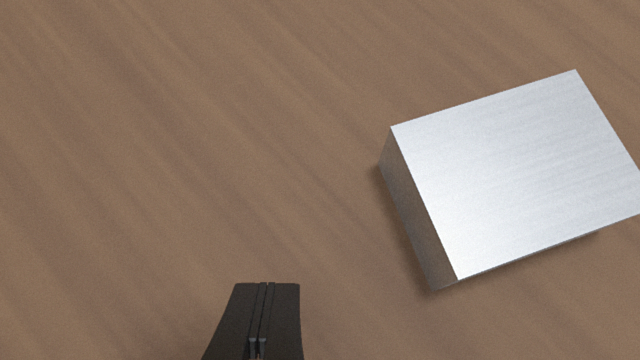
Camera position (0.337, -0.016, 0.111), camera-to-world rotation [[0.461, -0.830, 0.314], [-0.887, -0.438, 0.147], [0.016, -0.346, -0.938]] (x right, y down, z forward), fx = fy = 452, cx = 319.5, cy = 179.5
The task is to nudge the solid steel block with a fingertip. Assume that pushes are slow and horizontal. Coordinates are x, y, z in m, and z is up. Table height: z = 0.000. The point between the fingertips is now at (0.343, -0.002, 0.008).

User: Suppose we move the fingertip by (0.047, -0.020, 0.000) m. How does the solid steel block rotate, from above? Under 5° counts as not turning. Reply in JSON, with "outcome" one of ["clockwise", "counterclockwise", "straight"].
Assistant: {"outcome": "clockwise"}
